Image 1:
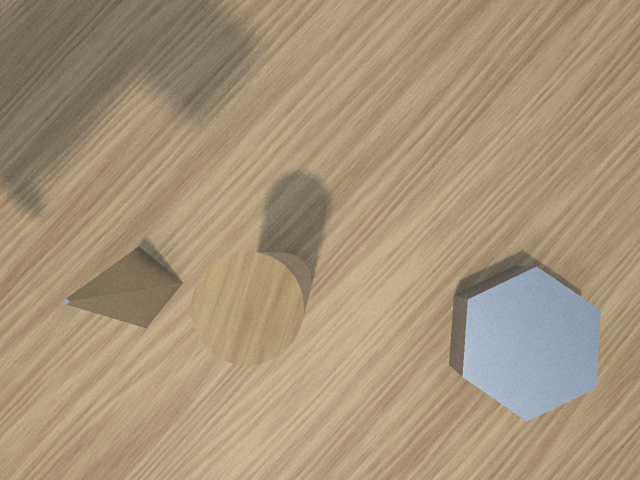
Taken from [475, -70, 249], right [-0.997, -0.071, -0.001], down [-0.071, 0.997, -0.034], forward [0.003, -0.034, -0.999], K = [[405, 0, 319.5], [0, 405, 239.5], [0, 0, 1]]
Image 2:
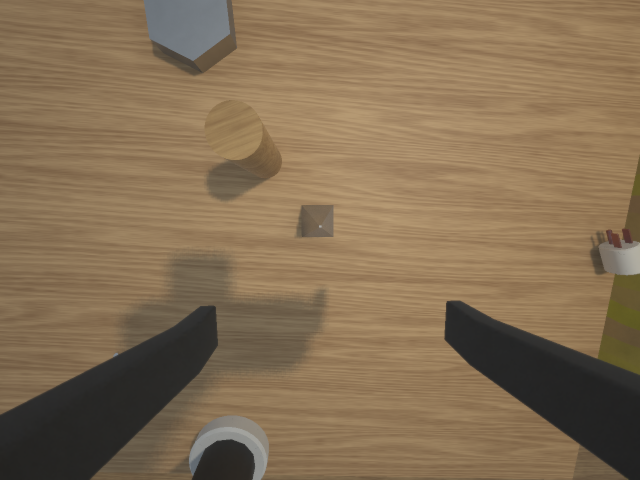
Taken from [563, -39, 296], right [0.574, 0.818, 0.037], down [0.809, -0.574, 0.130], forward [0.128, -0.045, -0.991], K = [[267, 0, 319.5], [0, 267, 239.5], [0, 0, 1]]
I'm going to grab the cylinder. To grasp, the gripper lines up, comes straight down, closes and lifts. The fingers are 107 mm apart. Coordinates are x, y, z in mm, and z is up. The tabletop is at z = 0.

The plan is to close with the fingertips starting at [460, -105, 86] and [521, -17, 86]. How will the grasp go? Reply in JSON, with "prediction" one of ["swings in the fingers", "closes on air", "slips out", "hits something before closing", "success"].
{"prediction": "success"}
